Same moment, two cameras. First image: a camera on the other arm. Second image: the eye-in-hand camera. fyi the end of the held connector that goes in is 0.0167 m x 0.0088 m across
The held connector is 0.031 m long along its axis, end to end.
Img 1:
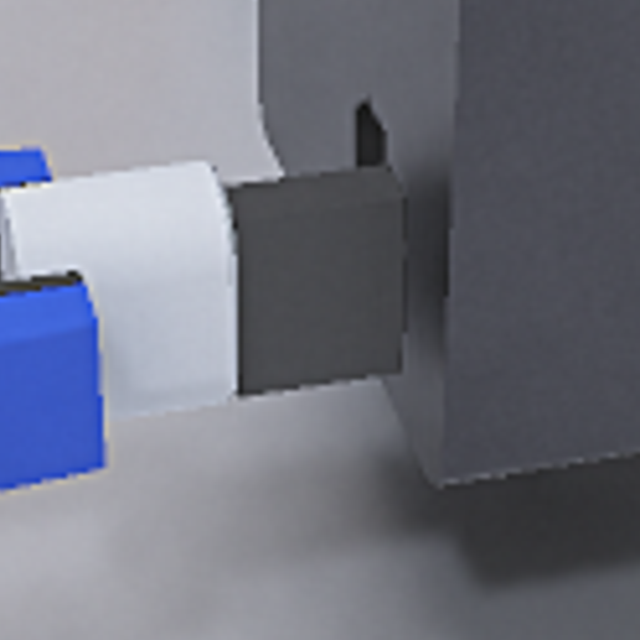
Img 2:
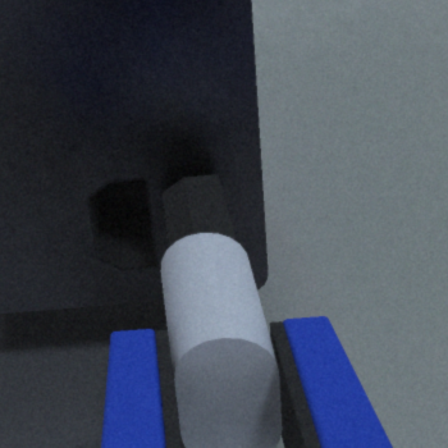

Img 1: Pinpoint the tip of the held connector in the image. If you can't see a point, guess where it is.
(391, 257)

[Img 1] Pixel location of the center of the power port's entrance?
(369, 195)

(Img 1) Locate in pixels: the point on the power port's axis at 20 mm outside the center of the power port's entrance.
(138, 227)

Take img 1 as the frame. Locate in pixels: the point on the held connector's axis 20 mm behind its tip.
(149, 292)

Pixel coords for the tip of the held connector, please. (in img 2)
(193, 220)

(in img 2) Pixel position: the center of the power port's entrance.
(122, 226)

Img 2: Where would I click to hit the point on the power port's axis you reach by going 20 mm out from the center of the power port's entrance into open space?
(127, 329)

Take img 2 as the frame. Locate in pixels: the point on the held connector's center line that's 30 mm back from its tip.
(227, 395)

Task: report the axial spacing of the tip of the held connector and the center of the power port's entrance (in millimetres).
1 mm

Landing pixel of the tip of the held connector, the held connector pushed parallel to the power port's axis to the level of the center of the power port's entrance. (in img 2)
(192, 214)

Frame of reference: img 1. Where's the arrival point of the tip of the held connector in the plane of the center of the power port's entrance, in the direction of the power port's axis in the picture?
(406, 255)

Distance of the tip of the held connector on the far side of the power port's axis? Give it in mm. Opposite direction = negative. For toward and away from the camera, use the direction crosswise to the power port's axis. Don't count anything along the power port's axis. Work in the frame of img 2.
-1

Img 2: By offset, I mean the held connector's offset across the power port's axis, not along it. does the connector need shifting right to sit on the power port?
no

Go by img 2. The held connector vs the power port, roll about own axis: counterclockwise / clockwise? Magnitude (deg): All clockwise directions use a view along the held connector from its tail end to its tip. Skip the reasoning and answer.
Clockwise, 0.3 deg
